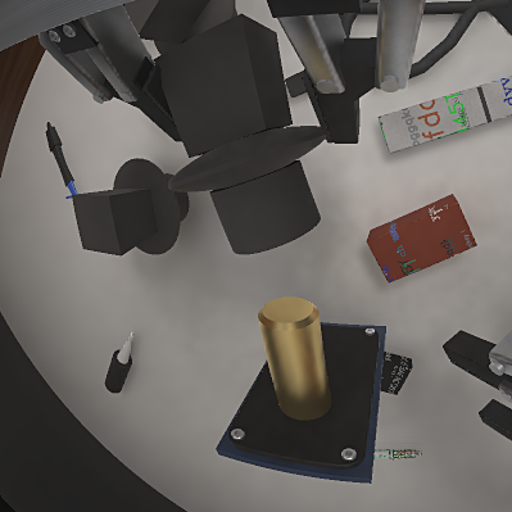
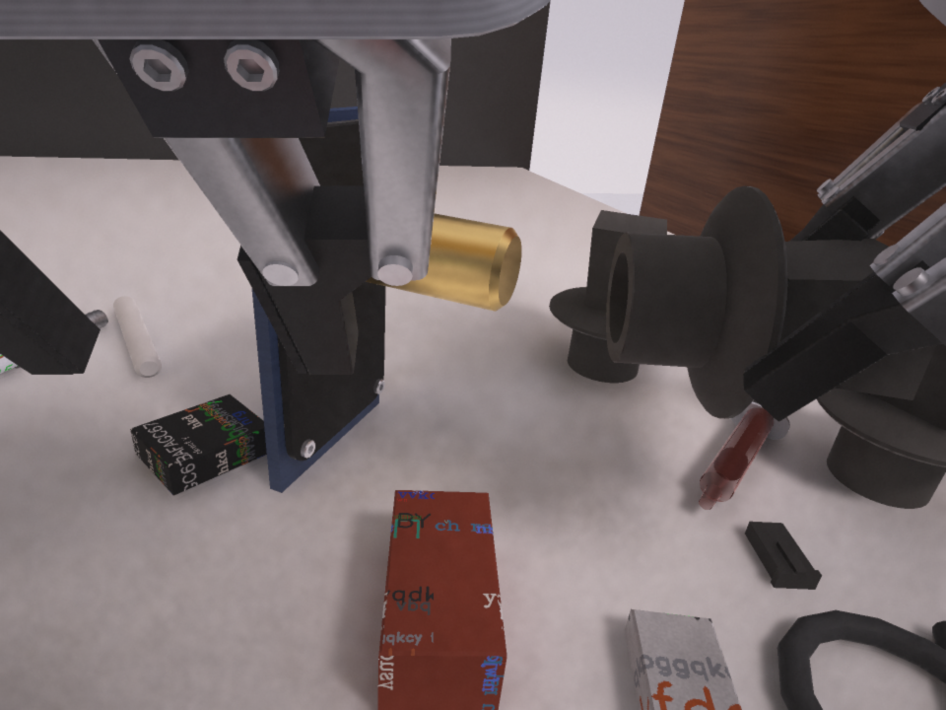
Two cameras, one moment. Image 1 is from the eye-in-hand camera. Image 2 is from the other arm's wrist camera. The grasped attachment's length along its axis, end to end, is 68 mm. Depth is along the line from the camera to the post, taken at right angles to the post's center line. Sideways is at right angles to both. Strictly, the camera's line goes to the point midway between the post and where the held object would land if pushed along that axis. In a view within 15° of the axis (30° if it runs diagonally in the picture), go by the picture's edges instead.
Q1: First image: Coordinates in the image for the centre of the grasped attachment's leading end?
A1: [276, 233]
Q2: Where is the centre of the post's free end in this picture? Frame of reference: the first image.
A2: [287, 309]
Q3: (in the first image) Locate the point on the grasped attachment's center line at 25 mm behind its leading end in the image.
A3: [250, 164]
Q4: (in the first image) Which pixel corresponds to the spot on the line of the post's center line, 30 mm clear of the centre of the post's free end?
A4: [278, 231]
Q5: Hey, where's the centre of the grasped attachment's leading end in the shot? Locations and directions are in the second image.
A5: [618, 298]
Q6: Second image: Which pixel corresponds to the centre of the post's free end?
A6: [510, 271]
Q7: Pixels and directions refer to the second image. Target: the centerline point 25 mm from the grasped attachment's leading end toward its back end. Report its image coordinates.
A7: [718, 303]
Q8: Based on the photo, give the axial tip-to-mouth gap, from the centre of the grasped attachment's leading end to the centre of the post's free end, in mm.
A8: 28.7
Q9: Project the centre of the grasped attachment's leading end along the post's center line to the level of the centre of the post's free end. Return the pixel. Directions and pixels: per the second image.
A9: [511, 275]
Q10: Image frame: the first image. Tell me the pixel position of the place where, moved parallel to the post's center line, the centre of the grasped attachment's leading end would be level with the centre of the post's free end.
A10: [285, 306]
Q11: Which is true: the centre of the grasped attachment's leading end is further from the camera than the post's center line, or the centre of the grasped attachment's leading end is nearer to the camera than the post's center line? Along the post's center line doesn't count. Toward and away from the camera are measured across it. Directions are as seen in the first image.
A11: further
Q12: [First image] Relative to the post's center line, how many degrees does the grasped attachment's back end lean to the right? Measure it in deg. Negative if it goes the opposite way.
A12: -17
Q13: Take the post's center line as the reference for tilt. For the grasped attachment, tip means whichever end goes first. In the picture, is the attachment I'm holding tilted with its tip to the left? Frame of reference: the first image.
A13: No
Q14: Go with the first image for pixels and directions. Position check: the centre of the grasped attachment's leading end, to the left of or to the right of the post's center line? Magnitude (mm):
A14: 0.6 mm left
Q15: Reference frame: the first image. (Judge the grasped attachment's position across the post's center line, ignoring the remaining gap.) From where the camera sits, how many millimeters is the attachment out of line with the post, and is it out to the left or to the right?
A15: 0.6 mm, to the left
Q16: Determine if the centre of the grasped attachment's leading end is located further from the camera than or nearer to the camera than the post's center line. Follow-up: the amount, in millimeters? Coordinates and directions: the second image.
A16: 1.8 mm further
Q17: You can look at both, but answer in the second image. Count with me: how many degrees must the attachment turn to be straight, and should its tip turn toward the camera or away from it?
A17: 16 degrees, away from the camera.
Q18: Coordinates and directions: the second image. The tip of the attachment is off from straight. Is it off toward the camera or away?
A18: toward
